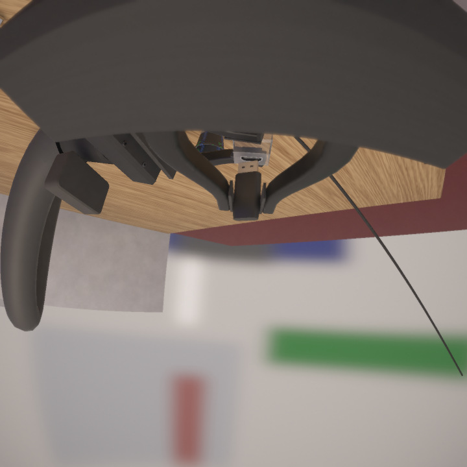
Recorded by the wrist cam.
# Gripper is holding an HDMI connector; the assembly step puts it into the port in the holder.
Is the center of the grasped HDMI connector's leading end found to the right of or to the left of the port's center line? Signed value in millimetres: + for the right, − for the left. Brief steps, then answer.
Leading end at (249, 162), port at (251, 159)
Gap along the axis ≈ 4.6 mm
Pushed straight in, it lands at (249, 157)
Its miss has a component of 2.2 px to the left
Scale that way ≈ 1.41 px/mm
Offset = 2.2 / 1.41 = 1.6 mm
Answer: -1.6
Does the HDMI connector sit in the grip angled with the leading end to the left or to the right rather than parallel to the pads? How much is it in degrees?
0 degrees
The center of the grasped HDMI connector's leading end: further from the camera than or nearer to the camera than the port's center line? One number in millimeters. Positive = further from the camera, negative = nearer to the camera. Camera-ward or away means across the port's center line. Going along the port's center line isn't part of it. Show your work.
Leading end at (249, 162), port at (251, 159)
Gap along the axis ≈ 4.6 mm
Pushed straight in, it lands at (249, 157)
Its miss has a component of 1.6 px nearer to the camera
Scale that way ≈ 0.74 px/mm
Offset = 1.6 / 0.74 = 2.2 mm
Answer: -2.2
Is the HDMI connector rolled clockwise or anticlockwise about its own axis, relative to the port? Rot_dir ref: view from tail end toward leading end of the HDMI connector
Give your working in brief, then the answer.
Across its leading end, its midline runs from (239, 164) to (258, 161)
Matched to the port, that would run from (238, 162) to (259, 163)
So it's rolled about 22° anticlockwise
Answer: anticlockwise
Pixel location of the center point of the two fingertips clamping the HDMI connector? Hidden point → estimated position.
(246, 205)
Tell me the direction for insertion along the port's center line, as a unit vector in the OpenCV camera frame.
[0.08, -0.97, 0.24]
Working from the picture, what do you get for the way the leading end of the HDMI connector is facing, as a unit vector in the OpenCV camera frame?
[0.07, -0.98, 0.20]
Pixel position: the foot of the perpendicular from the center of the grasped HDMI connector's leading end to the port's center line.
(251, 164)
